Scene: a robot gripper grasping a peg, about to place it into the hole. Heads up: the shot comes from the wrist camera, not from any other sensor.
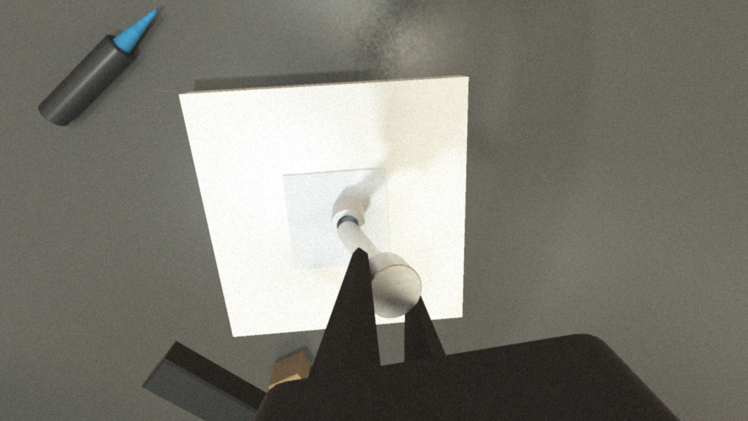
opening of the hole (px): (348, 225)
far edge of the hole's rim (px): (348, 236)
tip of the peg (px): (347, 231)
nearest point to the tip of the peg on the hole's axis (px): (348, 231)
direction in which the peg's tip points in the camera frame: [-0.30, -0.25, 0.92]
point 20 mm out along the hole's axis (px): (348, 238)
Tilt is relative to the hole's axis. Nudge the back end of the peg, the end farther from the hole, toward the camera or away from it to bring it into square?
Away from it
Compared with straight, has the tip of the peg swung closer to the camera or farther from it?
farther
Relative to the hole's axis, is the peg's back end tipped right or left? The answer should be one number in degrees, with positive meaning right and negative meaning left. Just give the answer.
+13.3
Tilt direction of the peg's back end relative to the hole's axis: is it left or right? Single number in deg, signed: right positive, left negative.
+13.3
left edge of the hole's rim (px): (336, 225)
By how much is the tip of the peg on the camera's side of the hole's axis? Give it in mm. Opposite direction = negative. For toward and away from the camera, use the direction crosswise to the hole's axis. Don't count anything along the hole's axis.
-0.1
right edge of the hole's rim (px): (359, 225)
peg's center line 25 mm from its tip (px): (357, 244)
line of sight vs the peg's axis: 22.0°
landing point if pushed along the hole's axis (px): (347, 225)
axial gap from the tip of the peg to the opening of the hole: 9.0 mm
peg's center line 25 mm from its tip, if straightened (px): (347, 248)
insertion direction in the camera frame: [-0.07, -0.36, 0.93]
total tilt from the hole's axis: 14.7°
